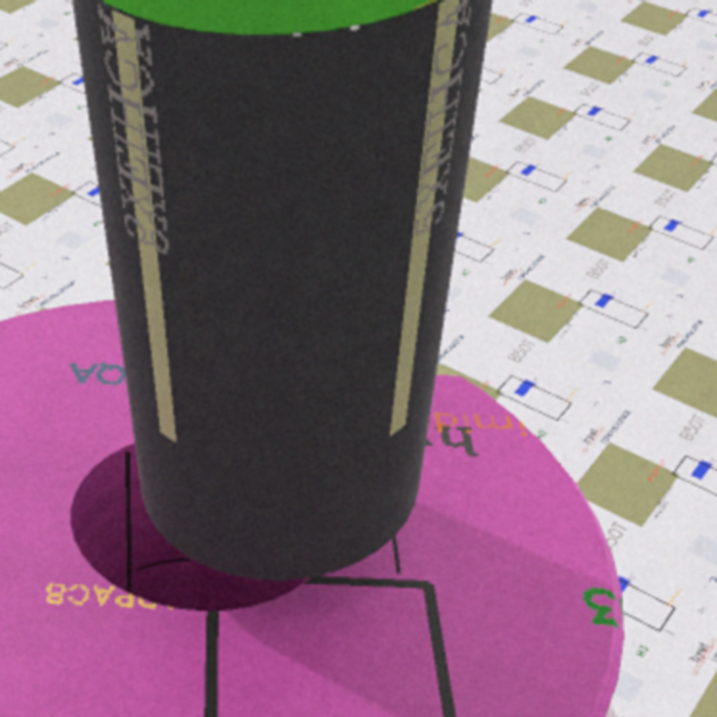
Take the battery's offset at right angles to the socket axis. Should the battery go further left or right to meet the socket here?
left
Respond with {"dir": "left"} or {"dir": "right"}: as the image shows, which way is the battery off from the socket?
{"dir": "right"}
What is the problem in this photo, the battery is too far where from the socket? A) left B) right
B
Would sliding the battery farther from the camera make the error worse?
No
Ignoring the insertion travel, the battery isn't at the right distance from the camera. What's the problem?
It's too close to the camera.
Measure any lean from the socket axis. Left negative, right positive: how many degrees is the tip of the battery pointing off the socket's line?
5°
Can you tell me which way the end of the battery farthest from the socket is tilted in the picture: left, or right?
Left
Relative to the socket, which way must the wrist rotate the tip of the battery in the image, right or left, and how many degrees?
Left, 5 degrees
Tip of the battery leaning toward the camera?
No
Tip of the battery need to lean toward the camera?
Yes
